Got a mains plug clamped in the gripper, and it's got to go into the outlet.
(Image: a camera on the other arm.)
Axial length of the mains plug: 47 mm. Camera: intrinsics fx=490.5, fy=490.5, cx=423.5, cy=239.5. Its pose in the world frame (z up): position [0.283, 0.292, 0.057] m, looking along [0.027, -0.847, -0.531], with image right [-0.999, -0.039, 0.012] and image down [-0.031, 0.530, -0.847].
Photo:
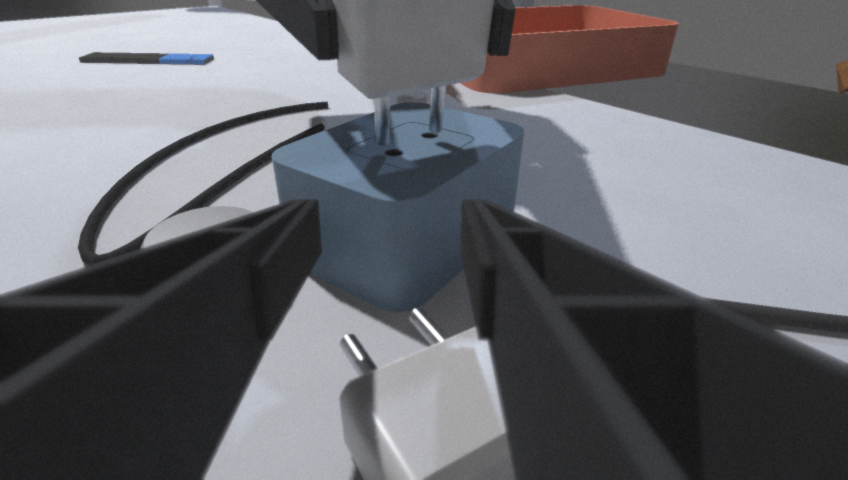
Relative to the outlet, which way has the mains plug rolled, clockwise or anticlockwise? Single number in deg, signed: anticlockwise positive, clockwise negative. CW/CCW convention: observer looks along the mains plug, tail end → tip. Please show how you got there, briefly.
Across its tip, its midline runs from (376, 144) to (440, 129)
Matched to the outlet, that would run from (385, 151) to (431, 124)
So it's rolled about 23° clockwise
Answer: -23

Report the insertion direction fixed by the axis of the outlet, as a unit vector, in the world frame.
[0.00, 0.00, -1.00]

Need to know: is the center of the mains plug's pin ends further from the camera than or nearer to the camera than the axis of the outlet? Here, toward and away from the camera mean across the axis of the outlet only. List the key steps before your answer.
Tip at (409, 137), outlet at (412, 143)
Gap along the axis ≈ 3.3 mm
Pushed straight in, it lands at (409, 147)
Its miss has a component of 3.3 px nearer to the camera
Scale that way ≈ 1.16 px/mm
Offset = 3.3 / 1.16 = 2.8 mm
Answer: Nearer

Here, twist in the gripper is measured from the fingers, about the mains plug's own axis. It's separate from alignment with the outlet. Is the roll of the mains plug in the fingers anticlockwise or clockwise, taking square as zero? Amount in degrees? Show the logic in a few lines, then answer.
Across its tip, its midline runs from (376, 144) to (440, 129)
Square in the fingers, that would run from (372, 139) to (445, 134)
So it's rolled about 18° anticlockwise
Answer: 18° anticlockwise

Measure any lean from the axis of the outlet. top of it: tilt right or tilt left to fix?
left

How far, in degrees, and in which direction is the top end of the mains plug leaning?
2° to the right

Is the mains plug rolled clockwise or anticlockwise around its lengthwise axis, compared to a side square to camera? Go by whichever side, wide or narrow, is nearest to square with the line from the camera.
Anticlockwise

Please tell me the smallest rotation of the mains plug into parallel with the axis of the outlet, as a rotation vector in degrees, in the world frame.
[8, 3, 0]

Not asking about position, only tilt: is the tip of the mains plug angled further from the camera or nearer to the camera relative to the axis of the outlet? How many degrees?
8° further

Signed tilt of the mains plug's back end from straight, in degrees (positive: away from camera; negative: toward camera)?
-8°

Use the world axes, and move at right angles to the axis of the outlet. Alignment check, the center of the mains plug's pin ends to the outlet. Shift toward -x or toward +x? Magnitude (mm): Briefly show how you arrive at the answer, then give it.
Move to the right ≈ 0.9 mm, along [-1.00, -0.06, 0.00]
Move further from the camera ≈ 2.9 mm, along [0.06, -1.00, 0.00]
x: 0.9 × -1.0 + 2.9 × 0.06 = -0.7 mm
Answer: 0.7 mm -x

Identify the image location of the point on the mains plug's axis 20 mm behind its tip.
(412, 73)

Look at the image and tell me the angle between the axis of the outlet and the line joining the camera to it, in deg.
69

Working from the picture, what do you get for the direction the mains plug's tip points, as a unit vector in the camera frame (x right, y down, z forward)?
[-0.06, 0.77, 0.64]
